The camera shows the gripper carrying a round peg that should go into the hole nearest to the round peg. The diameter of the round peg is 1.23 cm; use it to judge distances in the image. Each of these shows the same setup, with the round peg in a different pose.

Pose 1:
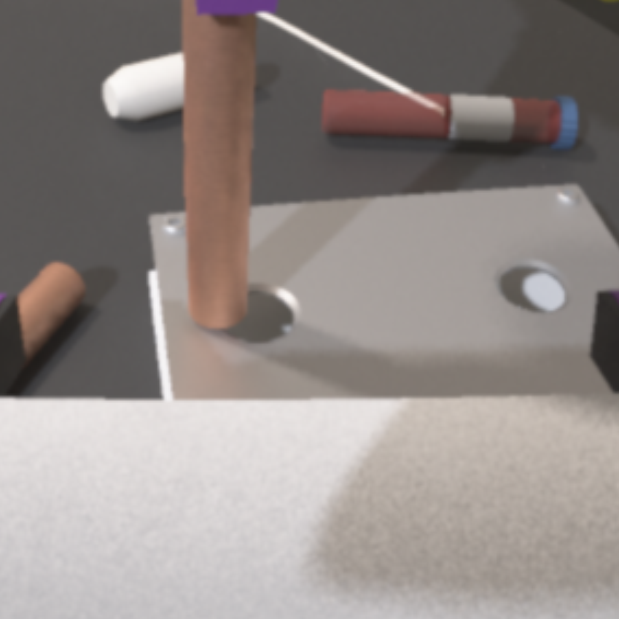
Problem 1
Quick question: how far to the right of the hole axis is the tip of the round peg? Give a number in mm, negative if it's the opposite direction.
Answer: -8.3

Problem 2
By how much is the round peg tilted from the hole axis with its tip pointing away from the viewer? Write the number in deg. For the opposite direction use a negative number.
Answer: -1

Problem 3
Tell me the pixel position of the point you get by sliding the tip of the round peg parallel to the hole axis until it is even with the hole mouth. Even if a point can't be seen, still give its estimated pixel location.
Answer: [217, 313]

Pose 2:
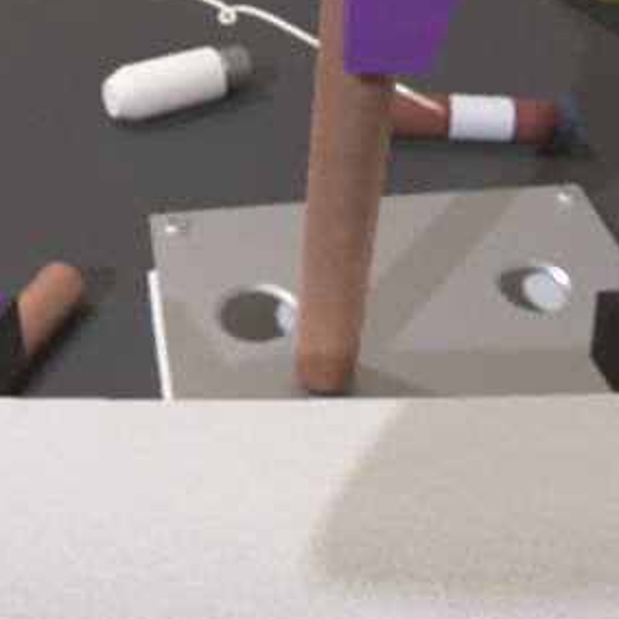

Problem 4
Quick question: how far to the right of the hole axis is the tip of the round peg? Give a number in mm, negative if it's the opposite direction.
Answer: 14.6

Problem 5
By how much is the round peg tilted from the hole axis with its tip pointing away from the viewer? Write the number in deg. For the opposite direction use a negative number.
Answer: 0

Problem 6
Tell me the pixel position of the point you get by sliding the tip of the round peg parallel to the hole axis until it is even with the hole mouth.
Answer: [325, 373]

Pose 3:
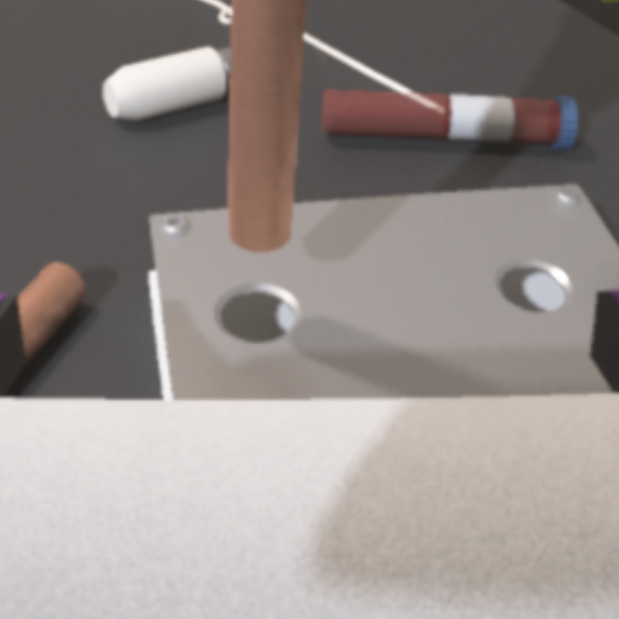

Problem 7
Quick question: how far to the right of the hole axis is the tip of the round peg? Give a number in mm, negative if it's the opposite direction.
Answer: 0.0

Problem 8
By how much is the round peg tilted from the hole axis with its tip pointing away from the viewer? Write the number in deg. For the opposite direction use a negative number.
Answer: 0

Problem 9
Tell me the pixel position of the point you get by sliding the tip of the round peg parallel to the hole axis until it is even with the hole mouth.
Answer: [257, 312]
